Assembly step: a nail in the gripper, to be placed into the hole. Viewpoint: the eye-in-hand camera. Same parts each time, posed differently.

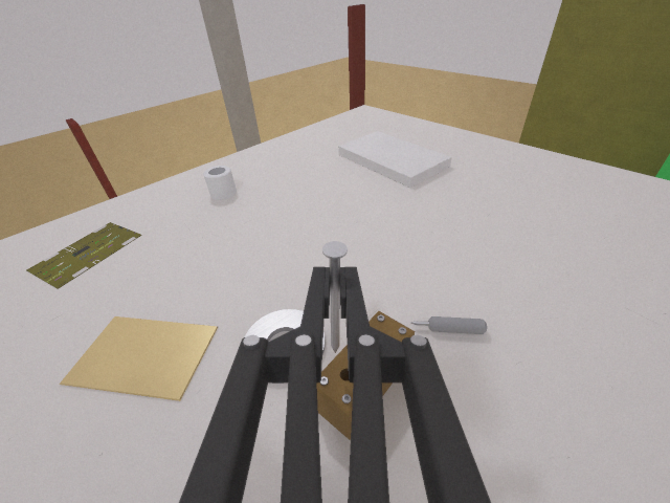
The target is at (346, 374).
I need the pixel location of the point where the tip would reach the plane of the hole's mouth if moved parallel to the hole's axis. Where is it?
(336, 367)
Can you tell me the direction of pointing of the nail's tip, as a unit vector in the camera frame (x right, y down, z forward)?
[0.00, 0.76, 0.65]
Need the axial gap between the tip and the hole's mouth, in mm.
14

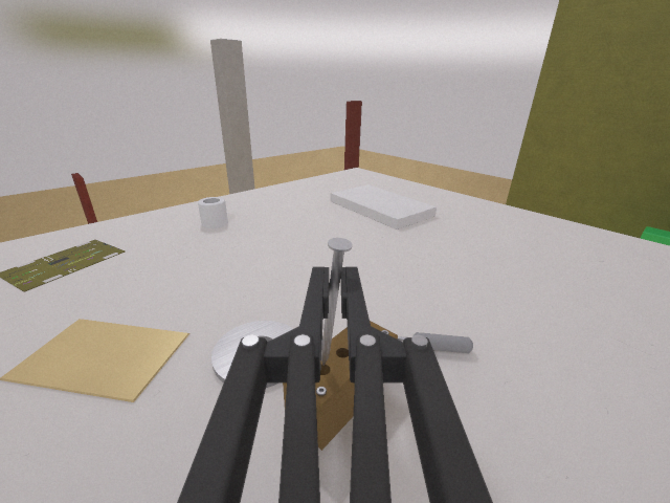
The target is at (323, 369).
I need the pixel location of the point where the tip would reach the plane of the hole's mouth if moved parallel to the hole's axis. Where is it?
(323, 366)
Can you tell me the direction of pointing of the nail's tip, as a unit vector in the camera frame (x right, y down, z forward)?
[-0.11, 0.85, 0.51]
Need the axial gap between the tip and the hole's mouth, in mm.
1

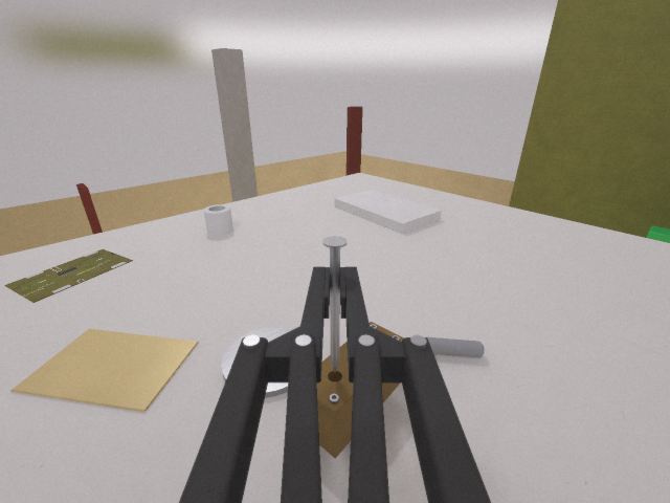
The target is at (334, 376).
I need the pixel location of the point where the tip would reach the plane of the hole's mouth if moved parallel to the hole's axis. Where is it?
(334, 376)
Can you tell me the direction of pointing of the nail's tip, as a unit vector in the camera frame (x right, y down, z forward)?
[0.00, 0.90, 0.44]
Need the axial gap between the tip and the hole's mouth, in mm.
3

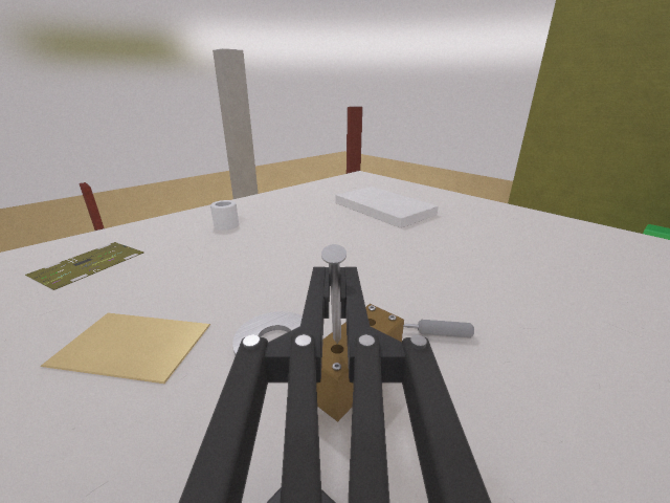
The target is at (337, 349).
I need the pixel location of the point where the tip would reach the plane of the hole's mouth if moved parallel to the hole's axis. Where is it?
(337, 351)
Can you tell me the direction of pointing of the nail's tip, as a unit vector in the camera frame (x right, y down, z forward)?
[0.02, 0.69, 0.73]
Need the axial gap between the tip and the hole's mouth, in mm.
6

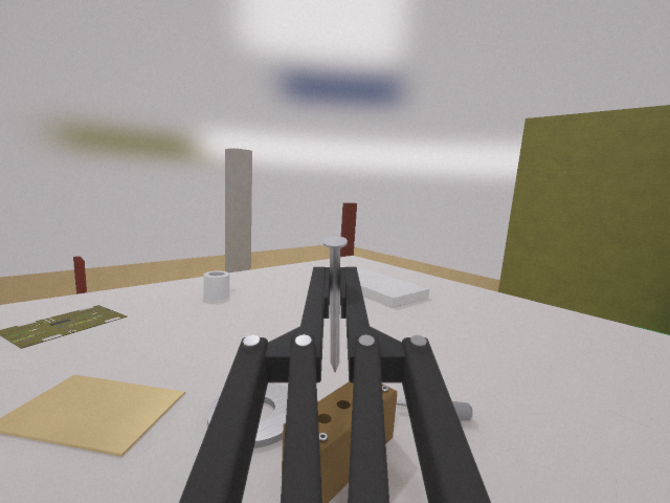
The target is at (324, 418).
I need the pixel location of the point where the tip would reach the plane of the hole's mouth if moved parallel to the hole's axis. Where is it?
(332, 415)
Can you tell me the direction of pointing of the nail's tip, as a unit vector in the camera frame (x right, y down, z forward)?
[0.00, 0.90, 0.44]
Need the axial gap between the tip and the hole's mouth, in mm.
24

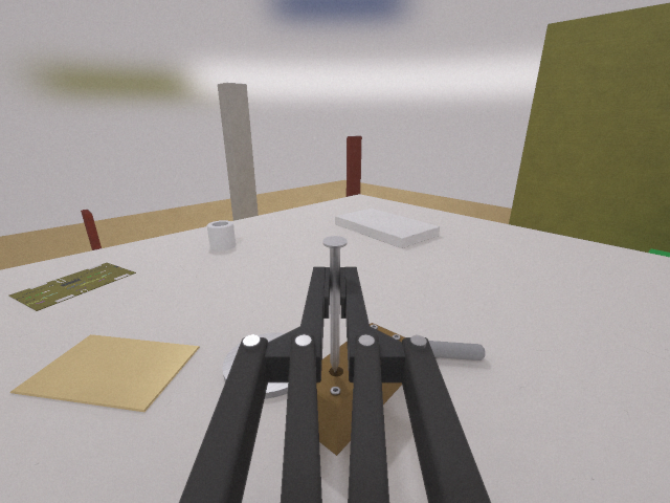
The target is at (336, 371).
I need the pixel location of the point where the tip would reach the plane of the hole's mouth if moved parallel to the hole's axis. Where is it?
(335, 373)
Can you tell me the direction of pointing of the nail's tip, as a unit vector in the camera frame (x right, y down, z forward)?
[0.00, 0.90, 0.44]
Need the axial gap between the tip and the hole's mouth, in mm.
1
